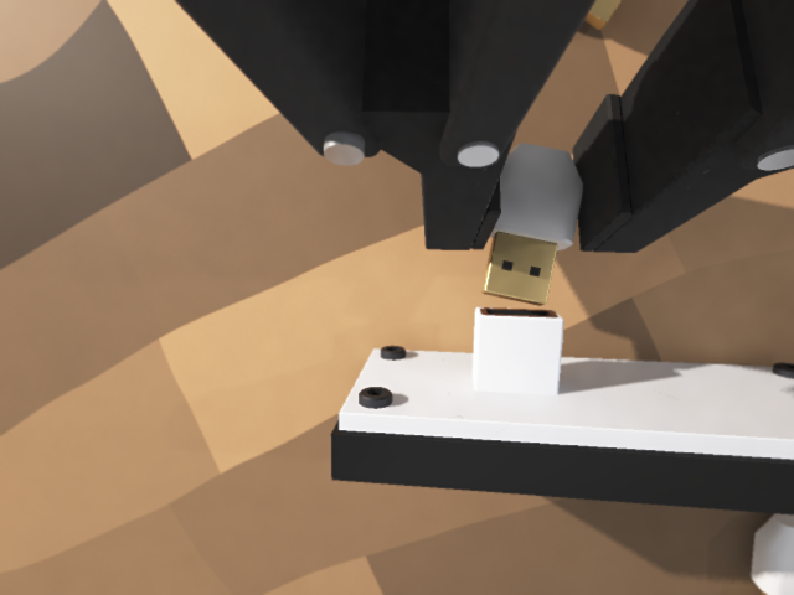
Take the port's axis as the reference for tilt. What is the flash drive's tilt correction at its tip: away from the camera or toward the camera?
The tip needs 19° away from the camera.
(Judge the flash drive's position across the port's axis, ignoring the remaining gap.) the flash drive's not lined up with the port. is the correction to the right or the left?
to the right
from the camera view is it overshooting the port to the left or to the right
to the left
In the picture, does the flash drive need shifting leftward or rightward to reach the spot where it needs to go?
It needs shifting rightward.
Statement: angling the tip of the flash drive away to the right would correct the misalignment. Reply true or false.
true
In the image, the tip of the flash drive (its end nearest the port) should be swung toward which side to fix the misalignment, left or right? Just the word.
right
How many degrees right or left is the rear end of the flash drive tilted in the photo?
7° right.
